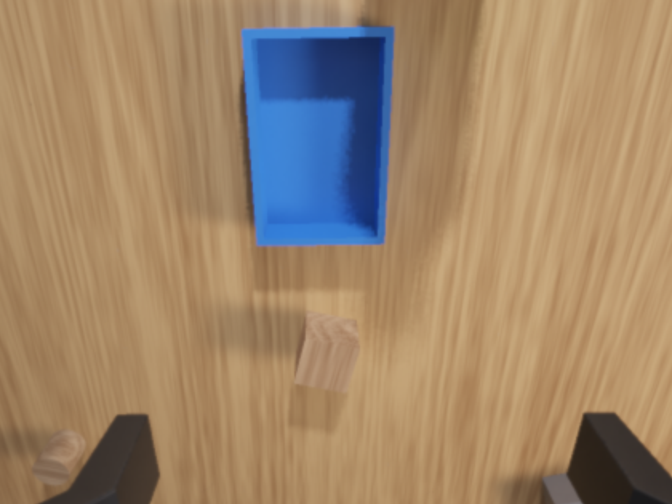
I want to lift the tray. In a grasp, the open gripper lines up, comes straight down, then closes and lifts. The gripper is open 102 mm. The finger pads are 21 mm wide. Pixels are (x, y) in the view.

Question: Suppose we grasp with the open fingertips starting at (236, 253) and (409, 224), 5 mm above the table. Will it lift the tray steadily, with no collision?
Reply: No
